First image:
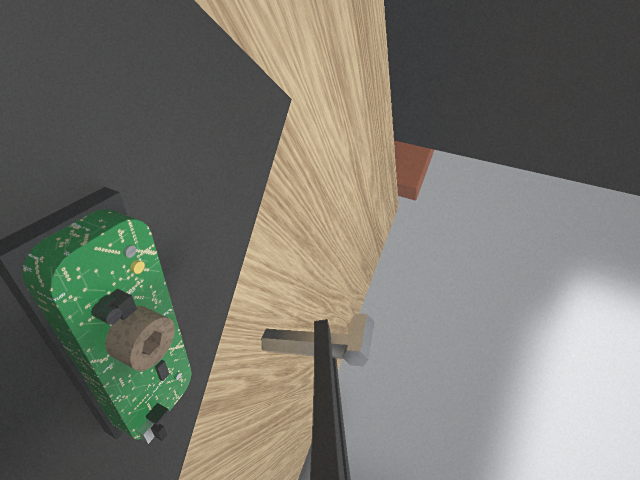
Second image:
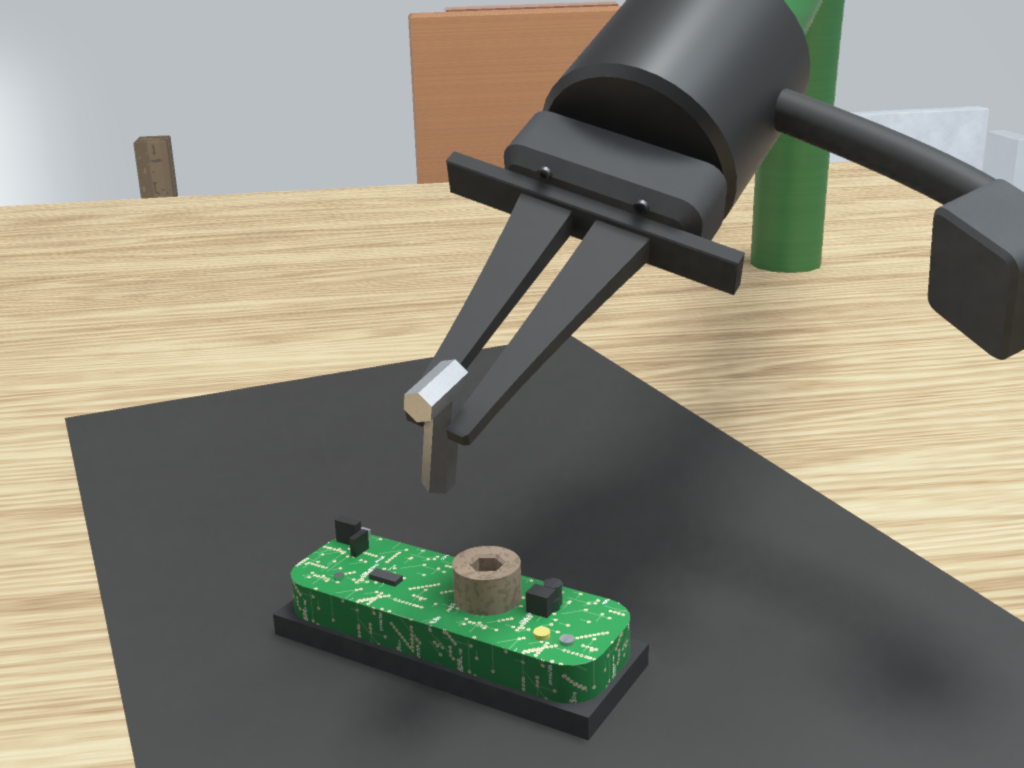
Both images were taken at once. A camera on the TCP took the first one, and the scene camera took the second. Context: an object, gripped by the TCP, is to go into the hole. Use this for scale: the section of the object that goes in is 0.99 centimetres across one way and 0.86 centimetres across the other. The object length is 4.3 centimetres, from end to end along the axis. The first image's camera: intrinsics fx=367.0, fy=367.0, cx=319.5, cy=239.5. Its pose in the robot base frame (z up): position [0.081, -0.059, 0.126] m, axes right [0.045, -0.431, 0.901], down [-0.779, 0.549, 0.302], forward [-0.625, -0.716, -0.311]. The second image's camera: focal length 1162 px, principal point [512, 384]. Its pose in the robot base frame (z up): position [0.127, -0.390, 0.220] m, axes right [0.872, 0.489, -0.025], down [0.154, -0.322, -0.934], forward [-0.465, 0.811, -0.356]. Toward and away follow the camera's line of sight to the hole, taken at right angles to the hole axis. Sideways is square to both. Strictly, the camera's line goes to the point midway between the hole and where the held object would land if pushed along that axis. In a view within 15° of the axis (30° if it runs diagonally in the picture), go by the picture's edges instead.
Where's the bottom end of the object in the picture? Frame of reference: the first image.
[265, 340]
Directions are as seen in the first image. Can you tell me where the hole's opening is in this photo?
[154, 343]
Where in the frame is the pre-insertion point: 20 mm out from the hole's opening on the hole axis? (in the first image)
[194, 364]
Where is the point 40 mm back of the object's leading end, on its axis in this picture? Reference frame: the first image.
[362, 348]
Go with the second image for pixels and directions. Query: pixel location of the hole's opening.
[486, 562]
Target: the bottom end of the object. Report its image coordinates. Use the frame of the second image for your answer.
[438, 484]
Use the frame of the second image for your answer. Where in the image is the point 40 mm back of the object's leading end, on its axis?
[444, 377]
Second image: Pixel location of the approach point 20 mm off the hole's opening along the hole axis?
[484, 506]
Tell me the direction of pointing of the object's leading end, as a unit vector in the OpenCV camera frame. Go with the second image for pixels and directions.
[-0.09, 0.79, 0.61]
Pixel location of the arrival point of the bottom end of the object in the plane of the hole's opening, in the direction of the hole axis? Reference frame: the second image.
[443, 594]
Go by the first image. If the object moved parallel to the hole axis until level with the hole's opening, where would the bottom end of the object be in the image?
[193, 307]
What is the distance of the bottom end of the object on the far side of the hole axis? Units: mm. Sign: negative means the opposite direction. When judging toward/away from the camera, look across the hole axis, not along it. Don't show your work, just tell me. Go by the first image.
11.8
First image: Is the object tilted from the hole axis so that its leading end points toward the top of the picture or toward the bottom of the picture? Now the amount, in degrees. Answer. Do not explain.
Down, 17°
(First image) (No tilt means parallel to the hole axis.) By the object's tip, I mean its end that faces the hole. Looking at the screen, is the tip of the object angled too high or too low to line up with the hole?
Too low
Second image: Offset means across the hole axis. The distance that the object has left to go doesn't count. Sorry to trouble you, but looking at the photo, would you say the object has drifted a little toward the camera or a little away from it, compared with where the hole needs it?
toward
